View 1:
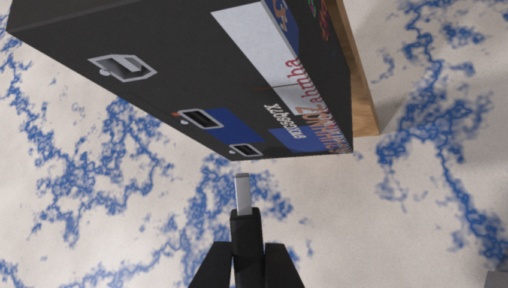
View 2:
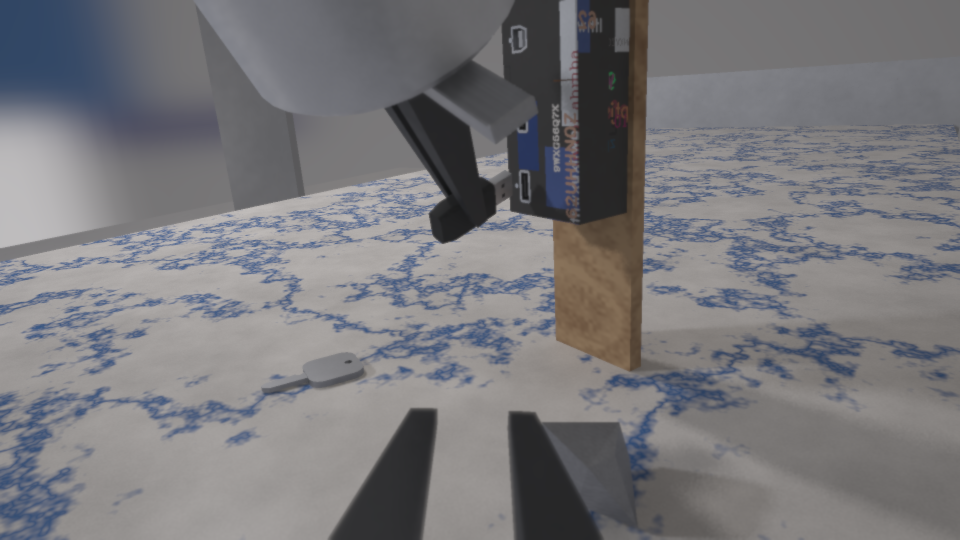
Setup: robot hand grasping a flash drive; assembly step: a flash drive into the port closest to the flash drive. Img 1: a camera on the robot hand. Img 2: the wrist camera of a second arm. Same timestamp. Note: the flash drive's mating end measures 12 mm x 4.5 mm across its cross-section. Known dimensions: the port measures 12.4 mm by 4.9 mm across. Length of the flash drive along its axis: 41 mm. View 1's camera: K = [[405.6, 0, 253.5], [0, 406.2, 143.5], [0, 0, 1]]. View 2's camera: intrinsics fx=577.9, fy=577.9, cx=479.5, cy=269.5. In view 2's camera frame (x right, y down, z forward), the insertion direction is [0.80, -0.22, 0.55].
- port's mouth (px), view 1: (246, 150)
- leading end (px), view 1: (241, 174)
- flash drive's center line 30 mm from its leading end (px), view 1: (249, 267)
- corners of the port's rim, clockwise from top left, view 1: (232, 145), (246, 144), (260, 154), (247, 155)
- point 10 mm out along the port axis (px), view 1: (245, 179)
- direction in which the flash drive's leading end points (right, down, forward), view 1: [-0.09, -1.00, -0.02]
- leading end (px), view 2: (509, 182)
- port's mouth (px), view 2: (524, 186)
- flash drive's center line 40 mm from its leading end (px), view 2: (438, 227)
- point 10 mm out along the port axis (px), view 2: (507, 189)
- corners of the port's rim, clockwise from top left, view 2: (520, 172), (527, 173), (529, 200), (521, 199)
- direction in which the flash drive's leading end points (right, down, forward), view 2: [0.74, -0.52, 0.42]
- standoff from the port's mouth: 9 mm
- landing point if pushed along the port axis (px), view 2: (524, 179)
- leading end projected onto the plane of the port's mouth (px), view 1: (243, 147)
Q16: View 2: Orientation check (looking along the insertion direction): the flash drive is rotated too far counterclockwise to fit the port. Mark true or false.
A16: False
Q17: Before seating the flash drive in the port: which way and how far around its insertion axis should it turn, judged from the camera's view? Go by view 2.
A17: counterclockwise 23°
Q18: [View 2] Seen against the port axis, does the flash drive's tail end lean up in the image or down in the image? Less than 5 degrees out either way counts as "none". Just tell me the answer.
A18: down
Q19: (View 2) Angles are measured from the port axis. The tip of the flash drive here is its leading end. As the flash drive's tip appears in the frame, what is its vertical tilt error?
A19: Tip tilted up
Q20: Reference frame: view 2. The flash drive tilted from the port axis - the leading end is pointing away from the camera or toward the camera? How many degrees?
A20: toward, 4 degrees
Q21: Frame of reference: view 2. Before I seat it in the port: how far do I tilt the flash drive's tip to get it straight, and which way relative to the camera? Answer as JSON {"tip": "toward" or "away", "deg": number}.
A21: {"tip": "away", "deg": 4}
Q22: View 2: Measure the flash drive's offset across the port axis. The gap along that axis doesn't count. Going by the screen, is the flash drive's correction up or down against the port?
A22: The correction is down on the screen.
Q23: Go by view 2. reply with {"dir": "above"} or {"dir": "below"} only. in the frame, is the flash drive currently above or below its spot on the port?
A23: {"dir": "above"}
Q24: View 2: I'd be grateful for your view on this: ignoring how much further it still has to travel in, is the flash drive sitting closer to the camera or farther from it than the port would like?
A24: closer
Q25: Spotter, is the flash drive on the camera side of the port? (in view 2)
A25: Yes
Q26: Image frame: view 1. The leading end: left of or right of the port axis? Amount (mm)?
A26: left, 1 mm
